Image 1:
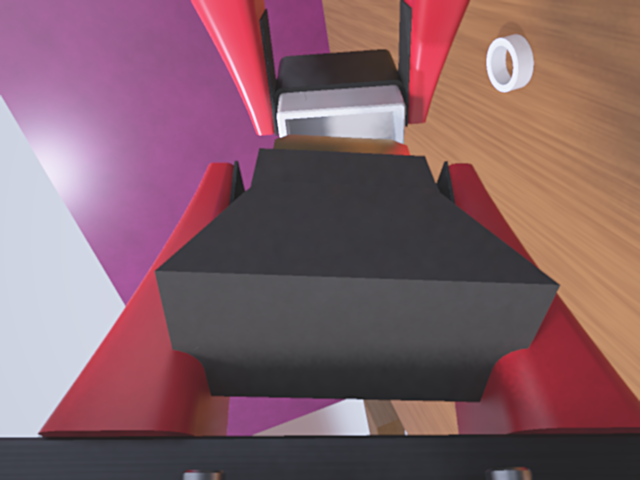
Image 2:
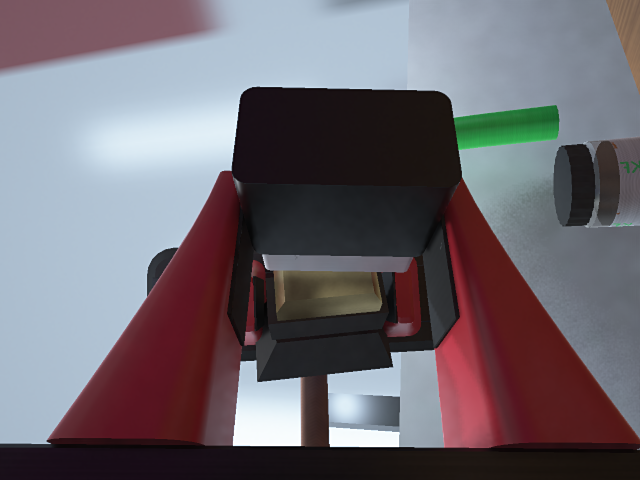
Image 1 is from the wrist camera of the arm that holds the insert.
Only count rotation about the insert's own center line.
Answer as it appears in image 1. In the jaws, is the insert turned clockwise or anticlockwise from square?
Clockwise
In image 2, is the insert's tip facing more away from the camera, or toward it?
Toward
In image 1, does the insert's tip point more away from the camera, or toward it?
Away
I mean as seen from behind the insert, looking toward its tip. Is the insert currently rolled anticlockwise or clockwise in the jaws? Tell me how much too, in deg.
3° clockwise
